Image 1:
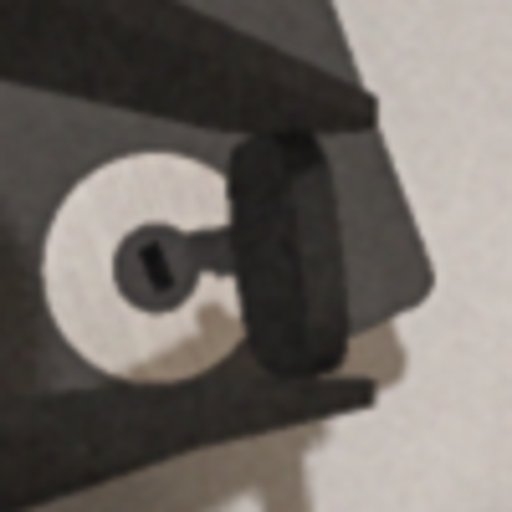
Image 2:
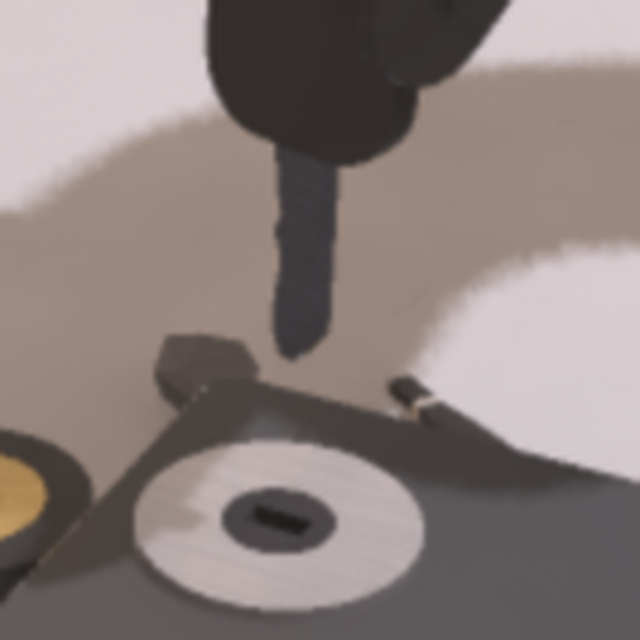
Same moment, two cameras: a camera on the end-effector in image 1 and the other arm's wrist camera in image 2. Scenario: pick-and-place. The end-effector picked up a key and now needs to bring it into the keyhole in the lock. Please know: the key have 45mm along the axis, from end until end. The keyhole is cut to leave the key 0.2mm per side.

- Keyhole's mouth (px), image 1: (156, 268)
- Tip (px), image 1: (196, 255)
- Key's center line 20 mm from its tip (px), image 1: (242, 255)
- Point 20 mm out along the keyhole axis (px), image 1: (191, 269)
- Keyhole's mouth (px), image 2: (278, 520)
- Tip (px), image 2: (295, 353)
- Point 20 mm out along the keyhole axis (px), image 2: (286, 359)
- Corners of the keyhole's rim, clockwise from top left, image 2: (255, 504), (313, 521), (301, 537), (243, 520)
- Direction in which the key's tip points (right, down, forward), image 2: [-0.02, 0.85, 0.52]
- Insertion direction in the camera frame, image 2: [-0.02, 0.85, 0.52]
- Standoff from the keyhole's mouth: 21.5 mm
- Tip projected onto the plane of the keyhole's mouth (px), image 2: (286, 528)
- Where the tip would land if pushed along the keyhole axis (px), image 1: (159, 256)

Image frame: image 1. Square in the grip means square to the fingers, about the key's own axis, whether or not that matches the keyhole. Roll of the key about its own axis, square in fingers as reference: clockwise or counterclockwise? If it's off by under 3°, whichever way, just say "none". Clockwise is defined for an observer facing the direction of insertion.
Counterclockwise

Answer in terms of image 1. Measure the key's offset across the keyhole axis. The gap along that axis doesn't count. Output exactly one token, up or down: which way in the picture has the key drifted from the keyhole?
up

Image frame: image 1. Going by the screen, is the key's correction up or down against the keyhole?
The correction is down on the screen.

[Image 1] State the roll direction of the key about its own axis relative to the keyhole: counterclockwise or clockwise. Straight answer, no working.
Clockwise

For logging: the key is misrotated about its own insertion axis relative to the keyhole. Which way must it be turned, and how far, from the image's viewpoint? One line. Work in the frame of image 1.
counterclockwise 16 degrees

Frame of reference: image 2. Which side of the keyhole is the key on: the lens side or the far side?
the lens side

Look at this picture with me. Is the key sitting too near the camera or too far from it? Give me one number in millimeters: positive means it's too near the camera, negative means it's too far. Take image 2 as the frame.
+1.3 mm
